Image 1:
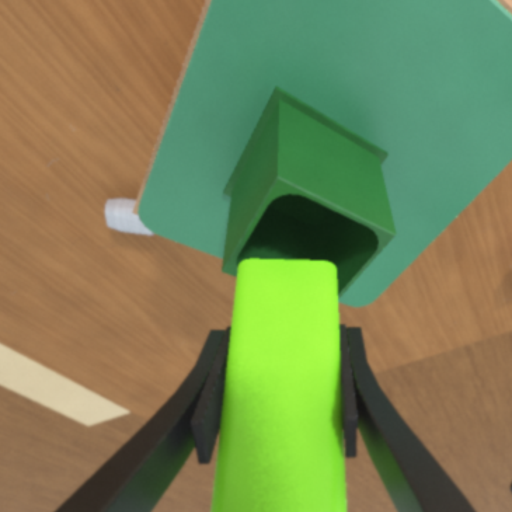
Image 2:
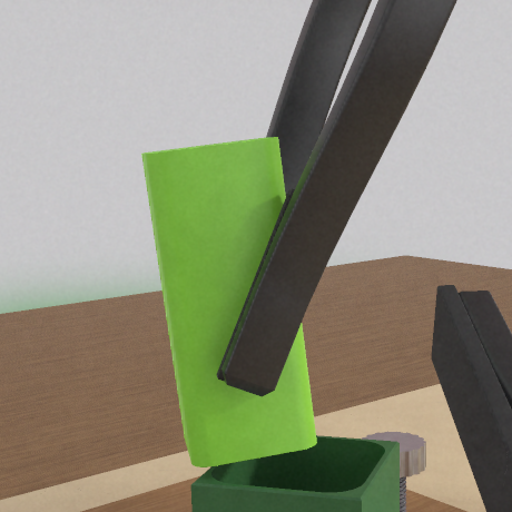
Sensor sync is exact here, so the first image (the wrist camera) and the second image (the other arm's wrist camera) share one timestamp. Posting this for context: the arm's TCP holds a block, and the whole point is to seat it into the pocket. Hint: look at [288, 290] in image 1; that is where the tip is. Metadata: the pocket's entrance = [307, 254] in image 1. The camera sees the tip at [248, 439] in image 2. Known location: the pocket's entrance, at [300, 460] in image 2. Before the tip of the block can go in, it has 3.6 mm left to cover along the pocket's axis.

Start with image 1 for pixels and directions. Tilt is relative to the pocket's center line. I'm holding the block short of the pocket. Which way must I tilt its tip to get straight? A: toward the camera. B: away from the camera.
B
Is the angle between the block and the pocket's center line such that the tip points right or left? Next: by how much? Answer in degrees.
2° right
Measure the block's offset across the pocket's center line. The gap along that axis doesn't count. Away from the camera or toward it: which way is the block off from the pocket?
away
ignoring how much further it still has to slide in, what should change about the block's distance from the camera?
make it closer
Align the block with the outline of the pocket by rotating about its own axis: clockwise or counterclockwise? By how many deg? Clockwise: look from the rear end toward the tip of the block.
28° clockwise
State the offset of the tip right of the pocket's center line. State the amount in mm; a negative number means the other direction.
-5.0
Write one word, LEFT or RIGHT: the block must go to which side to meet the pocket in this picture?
RIGHT
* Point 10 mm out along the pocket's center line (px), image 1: [308, 282]
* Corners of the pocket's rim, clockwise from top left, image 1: [280, 184], [389, 237], [327, 307], [228, 271]
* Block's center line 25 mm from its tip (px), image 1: [286, 374]
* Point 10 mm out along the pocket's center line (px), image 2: [299, 412]
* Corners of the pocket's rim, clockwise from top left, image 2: [200, 481], [254, 432], [391, 442], [356, 495]
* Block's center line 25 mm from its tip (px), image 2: [231, 318]
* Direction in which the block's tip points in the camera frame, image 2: [0.12, 0.98, 0.18]
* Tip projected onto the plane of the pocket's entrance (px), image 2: [249, 457]
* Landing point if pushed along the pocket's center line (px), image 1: [288, 280]
